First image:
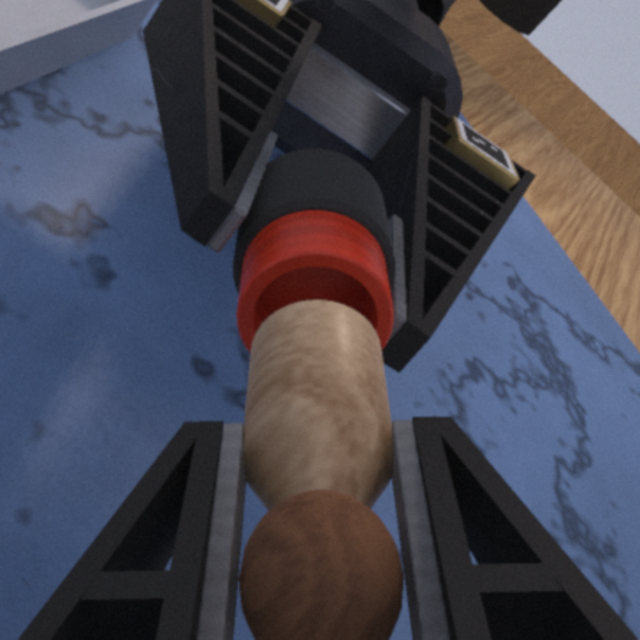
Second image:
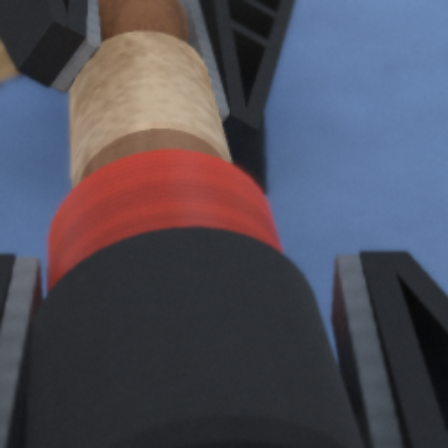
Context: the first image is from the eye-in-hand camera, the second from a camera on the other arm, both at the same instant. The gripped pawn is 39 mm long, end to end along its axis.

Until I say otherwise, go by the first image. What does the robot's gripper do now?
It's lined up and straight, so slide it straight in.
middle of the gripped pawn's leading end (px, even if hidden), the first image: [316, 352]
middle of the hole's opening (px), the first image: [315, 320]
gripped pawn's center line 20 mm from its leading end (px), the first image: [318, 475]
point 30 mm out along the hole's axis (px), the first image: [319, 500]
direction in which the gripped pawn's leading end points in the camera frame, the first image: [0.00, -0.38, 0.93]
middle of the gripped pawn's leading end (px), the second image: [154, 192]
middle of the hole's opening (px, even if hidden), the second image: [161, 240]
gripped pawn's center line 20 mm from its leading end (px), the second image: [139, 82]
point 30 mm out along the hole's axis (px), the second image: [136, 68]
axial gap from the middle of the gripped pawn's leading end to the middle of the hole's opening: 6.8 mm
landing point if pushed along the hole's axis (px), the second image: [161, 240]
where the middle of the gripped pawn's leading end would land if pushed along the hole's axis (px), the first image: [315, 320]
